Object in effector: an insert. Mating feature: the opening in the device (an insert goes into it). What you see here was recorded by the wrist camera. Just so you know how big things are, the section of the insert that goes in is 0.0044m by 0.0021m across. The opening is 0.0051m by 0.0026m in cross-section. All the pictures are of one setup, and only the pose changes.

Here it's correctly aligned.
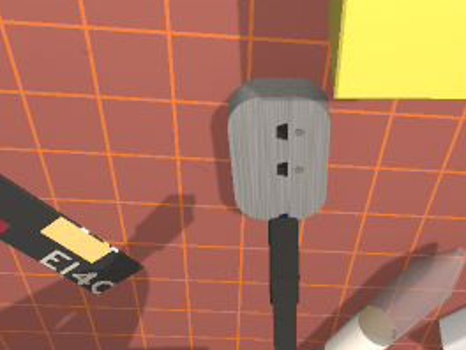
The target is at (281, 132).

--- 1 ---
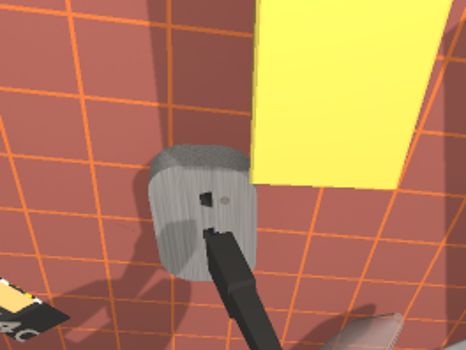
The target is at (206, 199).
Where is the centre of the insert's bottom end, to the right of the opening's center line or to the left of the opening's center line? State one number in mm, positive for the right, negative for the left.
2.1

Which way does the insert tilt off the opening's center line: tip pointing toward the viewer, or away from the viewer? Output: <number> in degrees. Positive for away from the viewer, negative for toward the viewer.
9

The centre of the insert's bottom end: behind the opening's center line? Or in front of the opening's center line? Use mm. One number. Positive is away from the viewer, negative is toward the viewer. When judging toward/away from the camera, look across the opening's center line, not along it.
1.9

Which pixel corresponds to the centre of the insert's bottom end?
(213, 238)

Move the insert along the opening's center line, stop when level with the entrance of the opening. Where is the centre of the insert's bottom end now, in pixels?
(215, 206)

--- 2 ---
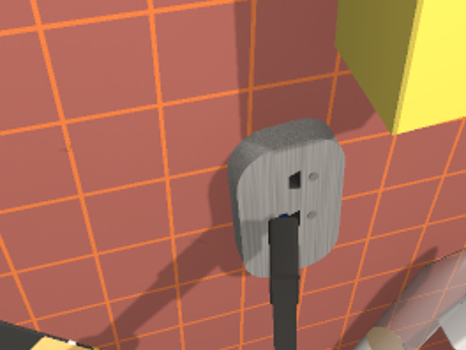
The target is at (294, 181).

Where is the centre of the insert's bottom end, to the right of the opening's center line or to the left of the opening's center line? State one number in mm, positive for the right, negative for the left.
-5.6

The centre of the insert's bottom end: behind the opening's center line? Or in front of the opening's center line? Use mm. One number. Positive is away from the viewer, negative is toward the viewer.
5.9

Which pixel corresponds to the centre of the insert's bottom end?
(283, 218)

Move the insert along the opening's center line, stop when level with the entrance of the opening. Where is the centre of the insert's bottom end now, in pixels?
(279, 210)

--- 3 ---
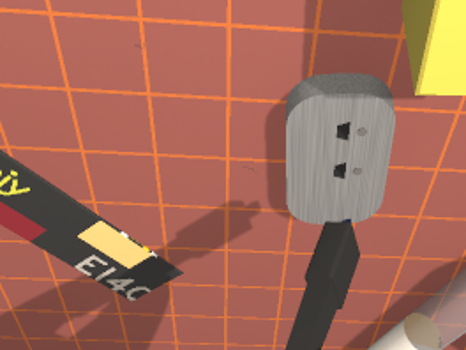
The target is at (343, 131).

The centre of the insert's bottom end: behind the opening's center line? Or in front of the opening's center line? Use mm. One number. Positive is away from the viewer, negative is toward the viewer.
6.4

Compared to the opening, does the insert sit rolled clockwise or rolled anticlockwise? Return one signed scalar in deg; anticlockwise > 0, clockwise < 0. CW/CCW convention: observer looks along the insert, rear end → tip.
16

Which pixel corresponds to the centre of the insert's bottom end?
(348, 223)

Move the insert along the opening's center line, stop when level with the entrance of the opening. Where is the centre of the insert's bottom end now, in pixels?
(343, 154)

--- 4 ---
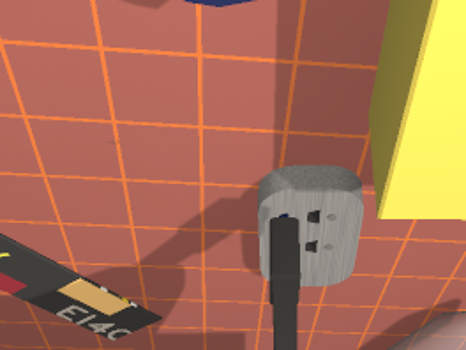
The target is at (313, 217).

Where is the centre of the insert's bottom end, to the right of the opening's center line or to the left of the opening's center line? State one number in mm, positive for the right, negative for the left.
-6.6

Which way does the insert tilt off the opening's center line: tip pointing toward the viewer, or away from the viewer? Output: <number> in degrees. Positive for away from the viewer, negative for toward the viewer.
5

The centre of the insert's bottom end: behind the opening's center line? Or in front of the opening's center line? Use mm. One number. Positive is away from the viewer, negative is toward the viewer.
-6.6

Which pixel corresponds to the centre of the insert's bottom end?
(283, 218)

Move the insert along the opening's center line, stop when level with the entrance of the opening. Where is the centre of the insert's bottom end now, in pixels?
(283, 199)

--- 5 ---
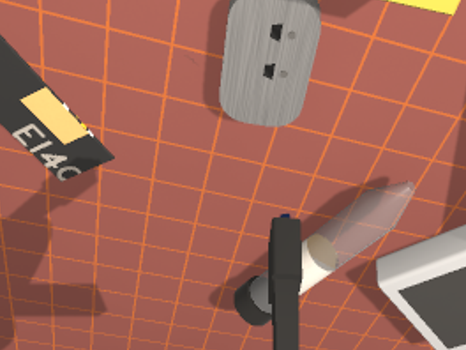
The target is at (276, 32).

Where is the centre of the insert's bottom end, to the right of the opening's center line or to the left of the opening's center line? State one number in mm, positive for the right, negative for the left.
3.2

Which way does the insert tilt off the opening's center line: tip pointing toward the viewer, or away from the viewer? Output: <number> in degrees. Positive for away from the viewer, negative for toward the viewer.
-1

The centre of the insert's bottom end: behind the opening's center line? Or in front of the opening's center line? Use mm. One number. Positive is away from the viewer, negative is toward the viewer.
1.3

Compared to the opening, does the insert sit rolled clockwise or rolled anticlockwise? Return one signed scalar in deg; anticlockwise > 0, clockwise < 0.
4

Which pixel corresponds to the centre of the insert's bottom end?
(283, 218)

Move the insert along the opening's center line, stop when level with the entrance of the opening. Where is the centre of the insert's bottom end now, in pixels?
(288, 37)

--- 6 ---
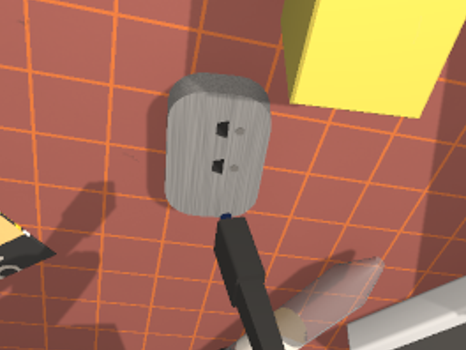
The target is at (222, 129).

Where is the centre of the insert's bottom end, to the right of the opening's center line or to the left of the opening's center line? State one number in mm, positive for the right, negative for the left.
-0.5

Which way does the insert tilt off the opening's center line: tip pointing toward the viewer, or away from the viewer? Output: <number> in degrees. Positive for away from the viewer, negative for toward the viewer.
-2

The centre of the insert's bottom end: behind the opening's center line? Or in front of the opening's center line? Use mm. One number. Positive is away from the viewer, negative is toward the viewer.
-1.2

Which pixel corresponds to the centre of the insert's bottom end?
(223, 218)

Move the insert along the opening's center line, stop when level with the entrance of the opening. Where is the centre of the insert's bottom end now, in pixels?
(219, 125)

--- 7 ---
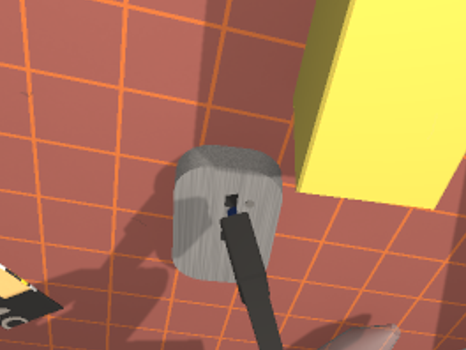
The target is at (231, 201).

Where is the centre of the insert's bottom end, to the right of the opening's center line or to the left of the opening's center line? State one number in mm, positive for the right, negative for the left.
0.2

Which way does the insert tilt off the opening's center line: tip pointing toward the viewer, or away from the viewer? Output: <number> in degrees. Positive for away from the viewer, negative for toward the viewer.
-5

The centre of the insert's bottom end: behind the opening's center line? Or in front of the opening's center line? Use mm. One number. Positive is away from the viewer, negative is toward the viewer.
-5.5

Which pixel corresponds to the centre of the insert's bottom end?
(231, 212)

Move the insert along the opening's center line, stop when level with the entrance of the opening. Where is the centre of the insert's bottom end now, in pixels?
(232, 183)
